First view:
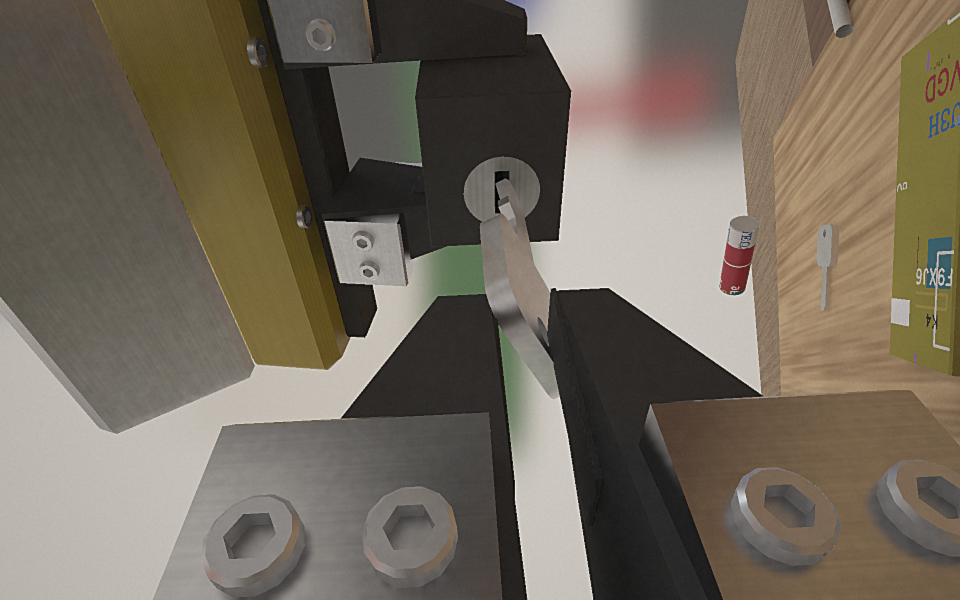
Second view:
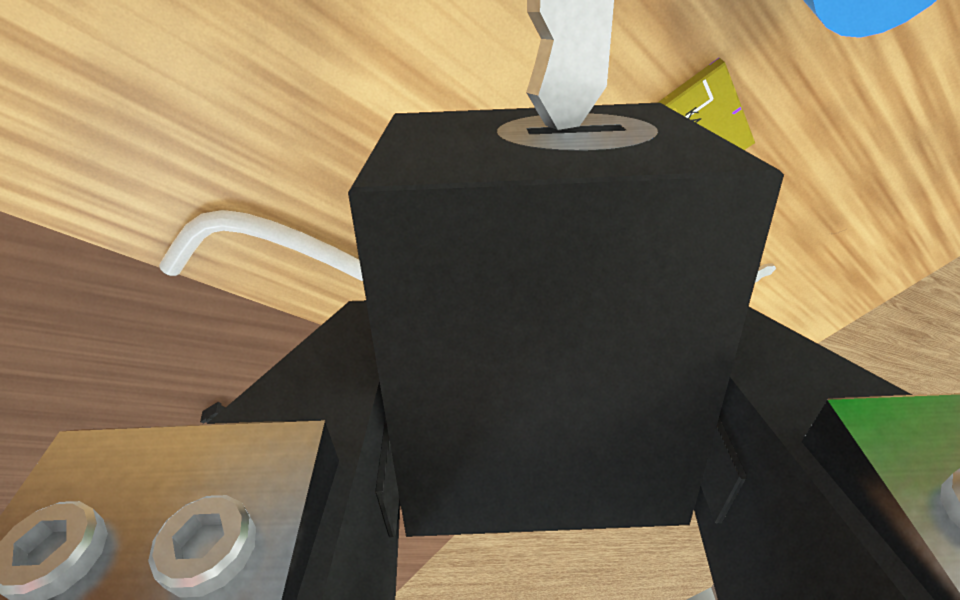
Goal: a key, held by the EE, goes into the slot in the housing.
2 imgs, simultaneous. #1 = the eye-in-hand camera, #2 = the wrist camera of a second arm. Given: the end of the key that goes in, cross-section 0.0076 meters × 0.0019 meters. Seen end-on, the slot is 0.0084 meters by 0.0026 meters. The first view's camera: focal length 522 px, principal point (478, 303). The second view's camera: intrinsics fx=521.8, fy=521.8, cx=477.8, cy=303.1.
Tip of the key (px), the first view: (507, 187)
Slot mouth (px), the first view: (501, 192)
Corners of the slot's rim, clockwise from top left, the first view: (494, 171), (509, 170), (508, 212), (494, 213)
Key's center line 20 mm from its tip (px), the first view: (518, 252)
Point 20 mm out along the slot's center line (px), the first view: (512, 257)
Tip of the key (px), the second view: (562, 126)
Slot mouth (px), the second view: (575, 129)
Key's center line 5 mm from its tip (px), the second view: (565, 64)
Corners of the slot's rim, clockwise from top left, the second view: (526, 128), (619, 124), (627, 131), (529, 135)
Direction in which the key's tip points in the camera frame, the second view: [0.04, 0.86, 0.51]
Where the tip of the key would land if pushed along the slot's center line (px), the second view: (562, 127)
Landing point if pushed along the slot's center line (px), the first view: (507, 187)
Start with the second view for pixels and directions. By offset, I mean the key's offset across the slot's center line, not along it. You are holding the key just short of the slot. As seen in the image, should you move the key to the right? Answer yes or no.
Yes
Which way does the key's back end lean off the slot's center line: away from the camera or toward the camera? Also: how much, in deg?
0 degrees
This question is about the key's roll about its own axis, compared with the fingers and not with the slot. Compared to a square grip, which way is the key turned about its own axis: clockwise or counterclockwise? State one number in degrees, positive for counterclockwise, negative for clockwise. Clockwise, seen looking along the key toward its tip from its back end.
+27
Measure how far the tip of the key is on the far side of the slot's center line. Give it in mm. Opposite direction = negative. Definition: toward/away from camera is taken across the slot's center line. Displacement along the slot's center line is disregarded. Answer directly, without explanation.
+0.8
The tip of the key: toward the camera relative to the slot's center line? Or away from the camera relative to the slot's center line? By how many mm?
0.8 mm away
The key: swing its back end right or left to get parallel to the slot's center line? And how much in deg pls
0 degrees
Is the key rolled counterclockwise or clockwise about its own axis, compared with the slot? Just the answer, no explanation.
Counterclockwise
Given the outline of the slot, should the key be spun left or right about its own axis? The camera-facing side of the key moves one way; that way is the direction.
Left
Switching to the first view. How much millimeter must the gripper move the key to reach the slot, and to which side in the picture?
1.1 mm to the left
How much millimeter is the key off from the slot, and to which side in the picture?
1.1 mm to the right
